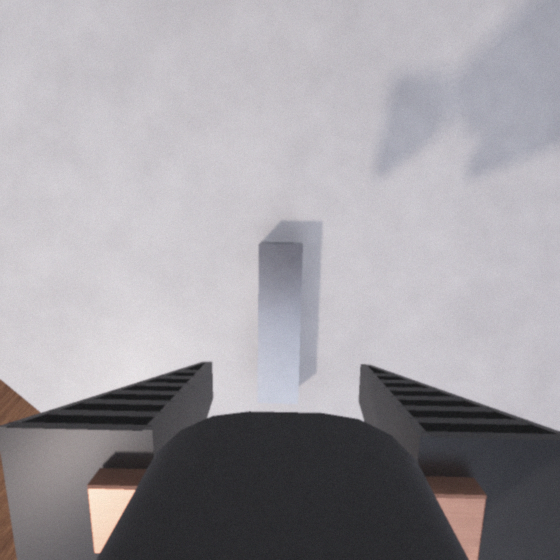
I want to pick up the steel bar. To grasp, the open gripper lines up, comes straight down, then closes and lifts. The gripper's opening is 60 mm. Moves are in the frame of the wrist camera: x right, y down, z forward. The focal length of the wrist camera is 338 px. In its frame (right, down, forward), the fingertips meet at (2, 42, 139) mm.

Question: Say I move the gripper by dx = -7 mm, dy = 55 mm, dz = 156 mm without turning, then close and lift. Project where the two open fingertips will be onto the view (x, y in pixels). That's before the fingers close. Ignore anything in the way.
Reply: (239, 390) and (308, 391)

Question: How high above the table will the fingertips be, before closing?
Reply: 13 mm

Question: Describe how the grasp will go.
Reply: It swings in the fingers, since they grip too far from its center of mass.

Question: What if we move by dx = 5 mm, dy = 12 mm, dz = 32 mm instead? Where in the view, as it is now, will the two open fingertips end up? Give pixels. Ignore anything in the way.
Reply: (235, 384) and (354, 387)

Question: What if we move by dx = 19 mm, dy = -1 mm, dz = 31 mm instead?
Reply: (263, 360) and (383, 362)
